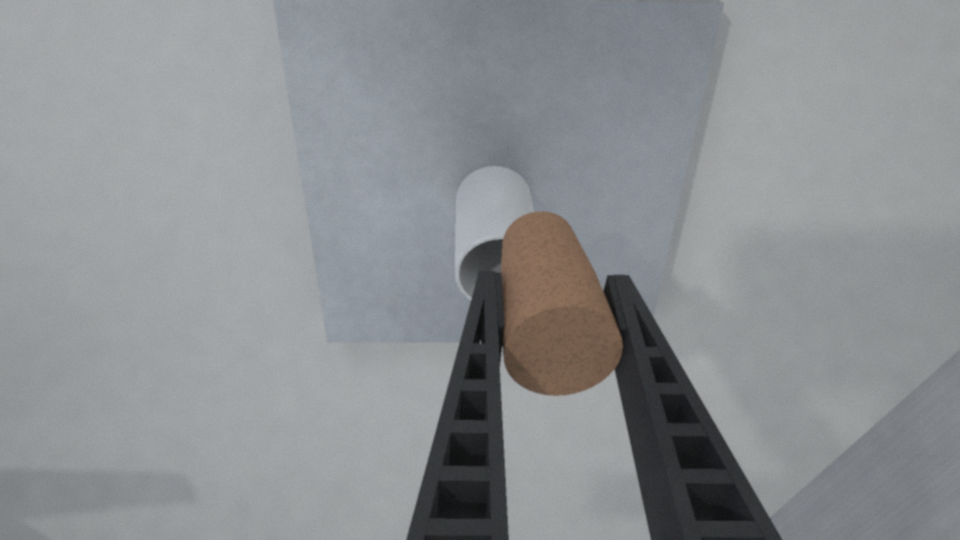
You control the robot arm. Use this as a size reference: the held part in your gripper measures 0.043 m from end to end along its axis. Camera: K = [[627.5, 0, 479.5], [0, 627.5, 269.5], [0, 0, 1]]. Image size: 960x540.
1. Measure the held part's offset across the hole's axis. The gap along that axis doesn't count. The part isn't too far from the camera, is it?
No, it isn't.

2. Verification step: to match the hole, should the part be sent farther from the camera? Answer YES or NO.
YES

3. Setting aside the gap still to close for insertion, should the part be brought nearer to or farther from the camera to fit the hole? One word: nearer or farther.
farther

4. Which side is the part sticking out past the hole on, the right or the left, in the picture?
right

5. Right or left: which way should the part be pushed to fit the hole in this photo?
It should be pushed to the left.

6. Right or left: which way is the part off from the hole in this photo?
It's off to the right.
